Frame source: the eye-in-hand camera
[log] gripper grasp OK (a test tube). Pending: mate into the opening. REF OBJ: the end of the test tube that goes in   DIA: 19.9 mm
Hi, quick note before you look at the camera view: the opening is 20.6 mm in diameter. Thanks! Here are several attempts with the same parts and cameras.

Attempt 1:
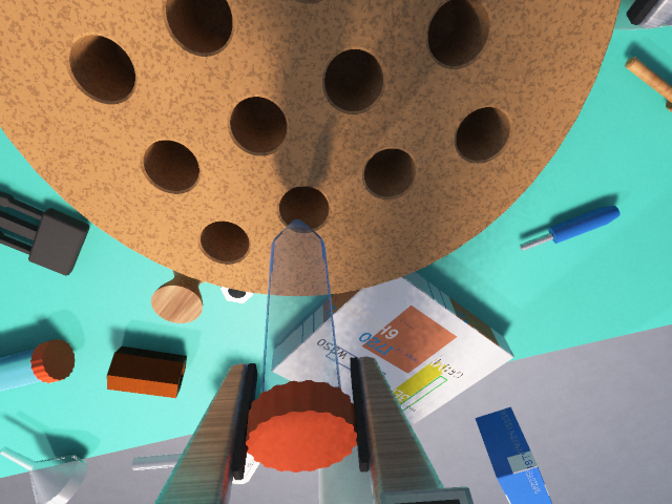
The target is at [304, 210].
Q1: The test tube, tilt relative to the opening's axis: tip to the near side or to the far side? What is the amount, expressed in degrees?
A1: 1.7° to the near side

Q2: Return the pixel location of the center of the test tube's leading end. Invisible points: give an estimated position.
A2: [297, 224]

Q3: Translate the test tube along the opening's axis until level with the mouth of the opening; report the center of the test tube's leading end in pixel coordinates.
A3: [298, 215]

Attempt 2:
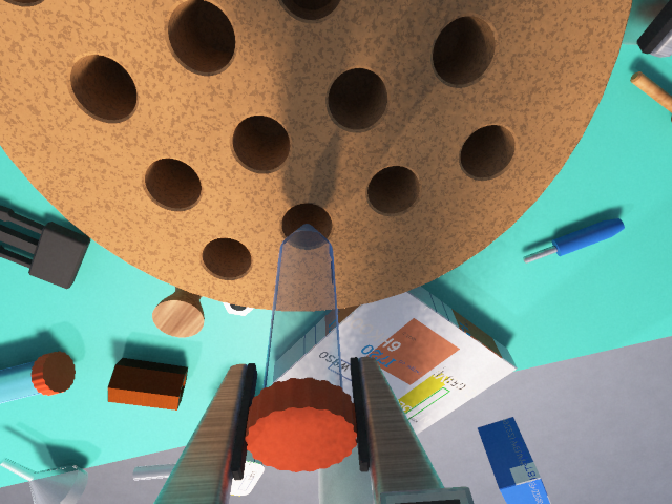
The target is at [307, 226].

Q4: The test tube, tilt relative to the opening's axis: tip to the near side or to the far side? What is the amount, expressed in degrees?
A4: 0.0°

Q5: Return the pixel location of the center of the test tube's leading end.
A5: [306, 229]

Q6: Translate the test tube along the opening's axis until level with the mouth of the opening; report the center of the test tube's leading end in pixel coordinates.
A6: [307, 226]

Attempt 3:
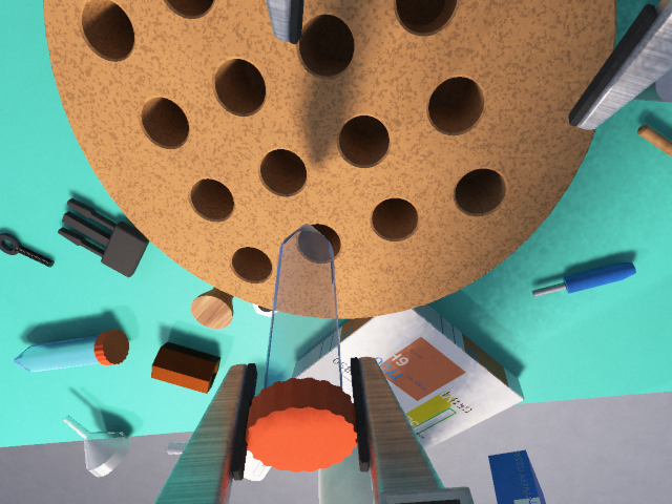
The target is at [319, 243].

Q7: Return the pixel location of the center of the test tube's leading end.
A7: [306, 229]

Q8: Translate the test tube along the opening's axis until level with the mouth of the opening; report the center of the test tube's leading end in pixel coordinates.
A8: [316, 205]

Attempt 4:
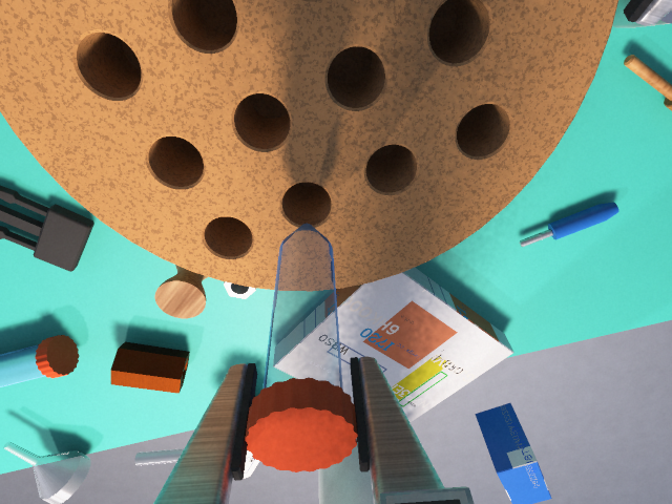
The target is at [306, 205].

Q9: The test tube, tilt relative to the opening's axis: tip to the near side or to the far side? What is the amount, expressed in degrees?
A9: 0.1° to the near side

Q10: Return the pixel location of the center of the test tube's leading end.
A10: [306, 228]

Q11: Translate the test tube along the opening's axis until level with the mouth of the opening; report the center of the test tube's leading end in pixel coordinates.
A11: [307, 216]

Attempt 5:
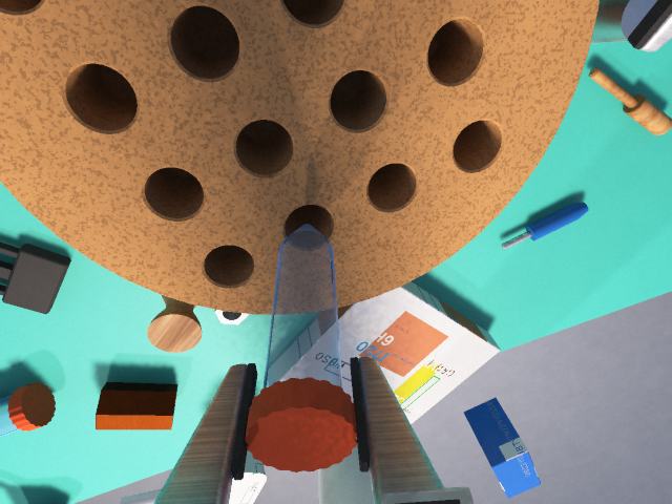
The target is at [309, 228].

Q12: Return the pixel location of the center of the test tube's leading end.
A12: [306, 229]

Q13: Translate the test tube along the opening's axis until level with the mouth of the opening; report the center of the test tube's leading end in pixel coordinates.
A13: [305, 225]

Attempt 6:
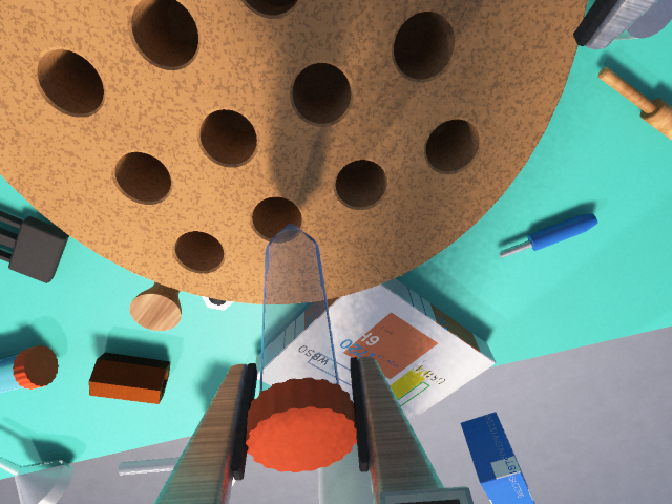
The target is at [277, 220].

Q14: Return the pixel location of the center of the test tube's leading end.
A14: [291, 229]

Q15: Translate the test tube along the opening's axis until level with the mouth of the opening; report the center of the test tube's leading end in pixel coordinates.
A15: [291, 221]
